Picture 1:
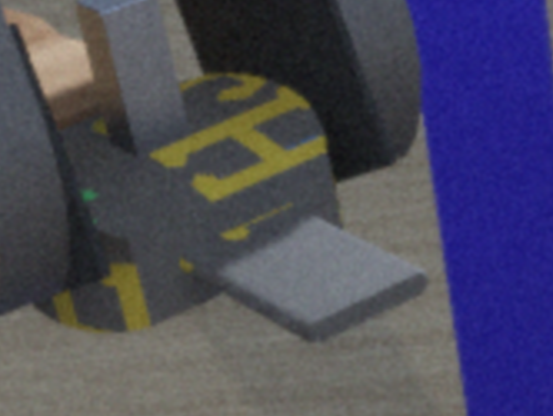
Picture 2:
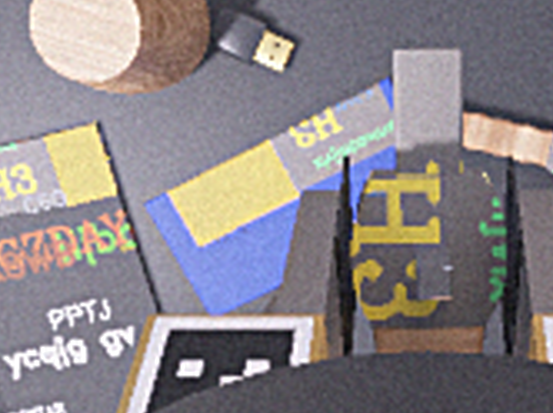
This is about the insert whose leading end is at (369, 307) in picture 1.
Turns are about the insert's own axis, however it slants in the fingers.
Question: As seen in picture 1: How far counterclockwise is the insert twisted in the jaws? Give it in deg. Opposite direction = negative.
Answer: 2.7

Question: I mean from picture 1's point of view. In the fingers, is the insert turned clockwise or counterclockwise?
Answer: Counterclockwise
